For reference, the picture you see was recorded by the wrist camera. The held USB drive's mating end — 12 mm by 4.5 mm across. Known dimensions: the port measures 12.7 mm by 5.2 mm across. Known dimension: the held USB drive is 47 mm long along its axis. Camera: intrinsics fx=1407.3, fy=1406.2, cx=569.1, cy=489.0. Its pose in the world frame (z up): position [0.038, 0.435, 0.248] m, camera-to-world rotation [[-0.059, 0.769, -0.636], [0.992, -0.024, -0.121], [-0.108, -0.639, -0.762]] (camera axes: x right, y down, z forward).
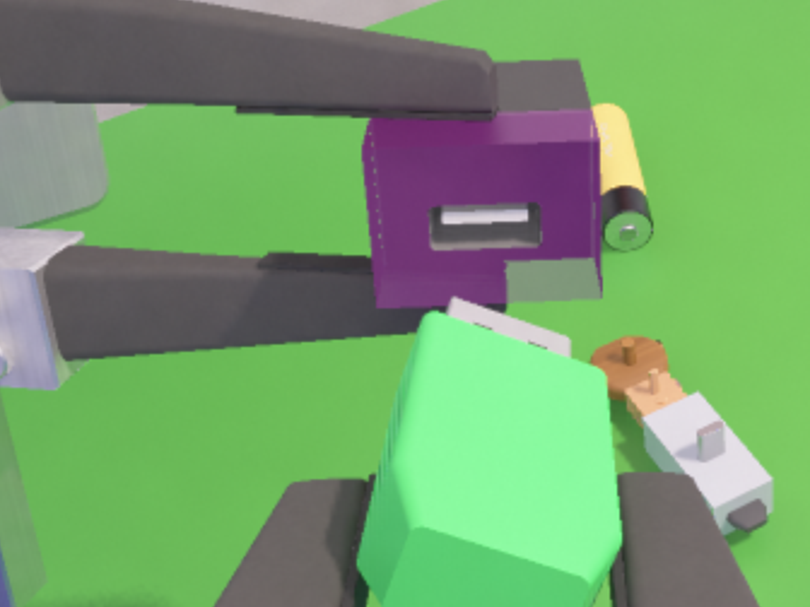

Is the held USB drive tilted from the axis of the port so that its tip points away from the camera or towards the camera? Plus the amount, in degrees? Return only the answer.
Away, 2°
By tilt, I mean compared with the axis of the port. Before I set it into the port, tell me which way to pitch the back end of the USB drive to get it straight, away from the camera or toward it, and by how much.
Away from the camera by 2°
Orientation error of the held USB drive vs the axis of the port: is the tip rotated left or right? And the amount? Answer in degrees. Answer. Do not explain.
Right, 2°
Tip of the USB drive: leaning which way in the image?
Right
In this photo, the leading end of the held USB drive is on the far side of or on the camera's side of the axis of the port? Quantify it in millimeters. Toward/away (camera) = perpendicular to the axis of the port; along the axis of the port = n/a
Far side, 1 mm
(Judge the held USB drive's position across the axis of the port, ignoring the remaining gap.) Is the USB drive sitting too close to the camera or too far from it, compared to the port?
Too far
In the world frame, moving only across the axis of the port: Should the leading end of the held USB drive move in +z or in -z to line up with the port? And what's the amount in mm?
+z, 1 mm
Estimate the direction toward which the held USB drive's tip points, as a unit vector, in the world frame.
[-0.92, -0.11, -0.38]
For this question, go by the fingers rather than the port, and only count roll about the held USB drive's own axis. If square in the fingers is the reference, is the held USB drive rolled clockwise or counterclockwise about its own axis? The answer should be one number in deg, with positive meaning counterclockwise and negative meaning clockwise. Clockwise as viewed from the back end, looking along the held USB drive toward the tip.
-21
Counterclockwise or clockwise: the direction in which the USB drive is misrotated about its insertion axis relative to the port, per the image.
clockwise
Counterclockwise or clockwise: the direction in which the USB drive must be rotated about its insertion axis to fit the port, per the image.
counterclockwise
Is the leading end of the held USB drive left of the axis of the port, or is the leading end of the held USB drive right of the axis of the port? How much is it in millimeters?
Right, 2 mm
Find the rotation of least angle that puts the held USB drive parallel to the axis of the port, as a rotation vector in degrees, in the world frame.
[-1, 2, 2]
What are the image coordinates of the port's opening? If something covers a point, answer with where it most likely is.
(485, 226)
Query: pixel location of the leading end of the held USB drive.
(503, 337)
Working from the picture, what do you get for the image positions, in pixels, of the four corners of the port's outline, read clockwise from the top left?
(427, 206), (540, 202), (542, 246), (431, 250)
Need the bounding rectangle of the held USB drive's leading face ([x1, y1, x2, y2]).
[436, 295, 570, 377]
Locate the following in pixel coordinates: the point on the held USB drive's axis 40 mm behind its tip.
(489, 545)
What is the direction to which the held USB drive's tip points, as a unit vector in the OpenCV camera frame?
[-0.02, -0.46, 0.89]
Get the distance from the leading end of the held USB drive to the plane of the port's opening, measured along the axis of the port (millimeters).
28 mm
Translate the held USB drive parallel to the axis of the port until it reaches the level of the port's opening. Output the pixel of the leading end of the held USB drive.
(500, 235)
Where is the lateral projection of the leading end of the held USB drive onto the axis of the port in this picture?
(486, 326)
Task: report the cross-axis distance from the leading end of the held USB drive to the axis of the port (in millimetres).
2 mm
